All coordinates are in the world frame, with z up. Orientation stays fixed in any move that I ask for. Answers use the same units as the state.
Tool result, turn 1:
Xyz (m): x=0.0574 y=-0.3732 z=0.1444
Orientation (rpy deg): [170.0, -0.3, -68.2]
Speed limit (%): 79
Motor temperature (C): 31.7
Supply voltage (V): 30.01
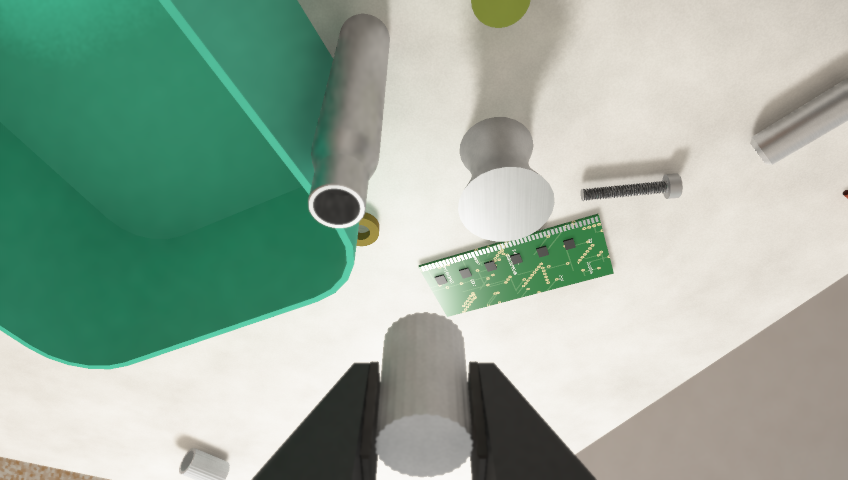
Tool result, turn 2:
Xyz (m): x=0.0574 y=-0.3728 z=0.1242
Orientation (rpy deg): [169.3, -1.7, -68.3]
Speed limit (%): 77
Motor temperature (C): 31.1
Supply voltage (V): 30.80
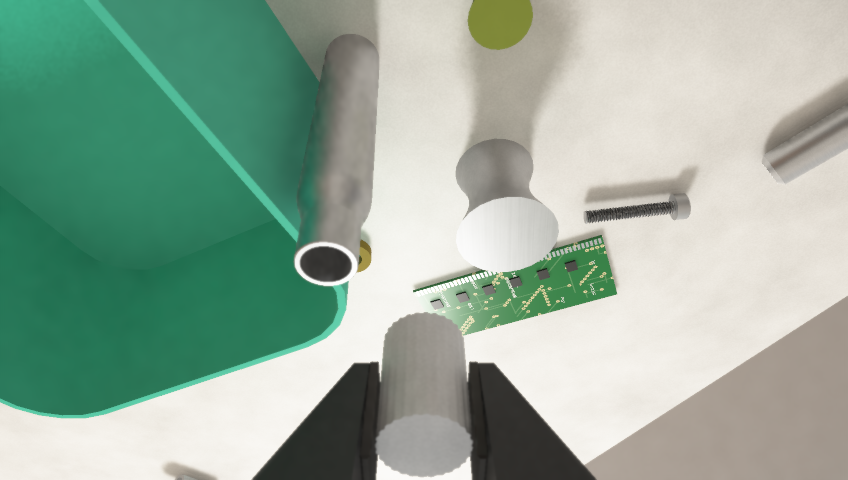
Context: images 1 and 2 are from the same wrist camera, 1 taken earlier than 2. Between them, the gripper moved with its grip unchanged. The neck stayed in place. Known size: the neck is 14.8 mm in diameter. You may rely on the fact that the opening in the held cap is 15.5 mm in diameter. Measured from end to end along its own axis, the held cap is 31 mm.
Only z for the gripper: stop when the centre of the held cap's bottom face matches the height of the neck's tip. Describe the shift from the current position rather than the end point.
x=0.0000 y=0.0000 z=-0.0073
